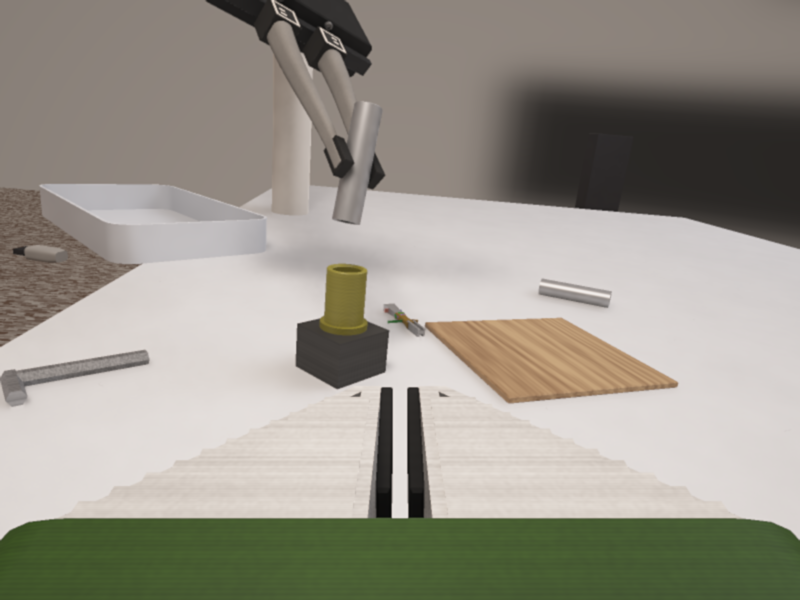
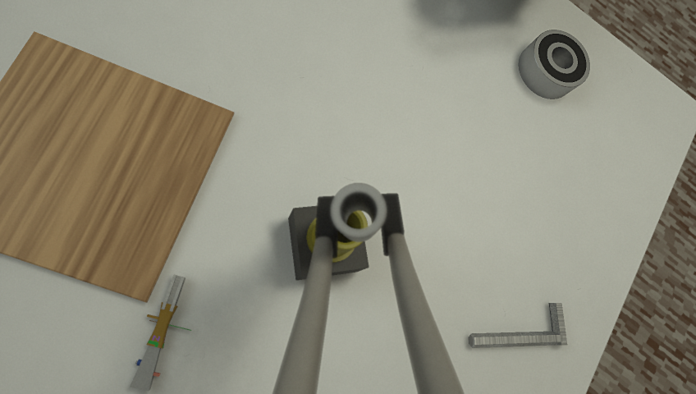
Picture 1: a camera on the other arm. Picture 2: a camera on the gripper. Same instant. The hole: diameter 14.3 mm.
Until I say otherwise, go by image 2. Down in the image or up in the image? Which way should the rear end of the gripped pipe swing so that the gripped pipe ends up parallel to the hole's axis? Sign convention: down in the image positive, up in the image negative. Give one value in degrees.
-8

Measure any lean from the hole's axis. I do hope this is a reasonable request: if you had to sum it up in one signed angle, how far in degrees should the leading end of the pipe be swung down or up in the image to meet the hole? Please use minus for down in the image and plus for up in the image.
-8°

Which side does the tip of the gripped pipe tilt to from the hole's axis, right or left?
Right

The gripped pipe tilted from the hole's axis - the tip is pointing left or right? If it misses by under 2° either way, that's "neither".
Right

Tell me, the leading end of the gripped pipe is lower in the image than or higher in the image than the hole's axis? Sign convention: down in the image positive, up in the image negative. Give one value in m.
0.0033

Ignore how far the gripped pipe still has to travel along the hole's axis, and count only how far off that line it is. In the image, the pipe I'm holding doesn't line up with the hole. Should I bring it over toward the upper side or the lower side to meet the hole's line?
upper
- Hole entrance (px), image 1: [347, 268]
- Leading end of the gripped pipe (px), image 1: [346, 221]
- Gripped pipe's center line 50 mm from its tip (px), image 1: [365, 120]
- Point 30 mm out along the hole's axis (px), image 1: [351, 207]
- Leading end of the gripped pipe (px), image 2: [359, 223]
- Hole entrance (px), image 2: [345, 225]
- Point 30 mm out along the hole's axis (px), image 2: [363, 209]
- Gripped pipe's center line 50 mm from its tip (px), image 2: [358, 212]
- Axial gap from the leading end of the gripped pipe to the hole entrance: 0.0225 m
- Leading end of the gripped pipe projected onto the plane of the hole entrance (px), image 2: [345, 233]
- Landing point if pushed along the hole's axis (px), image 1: [343, 266]
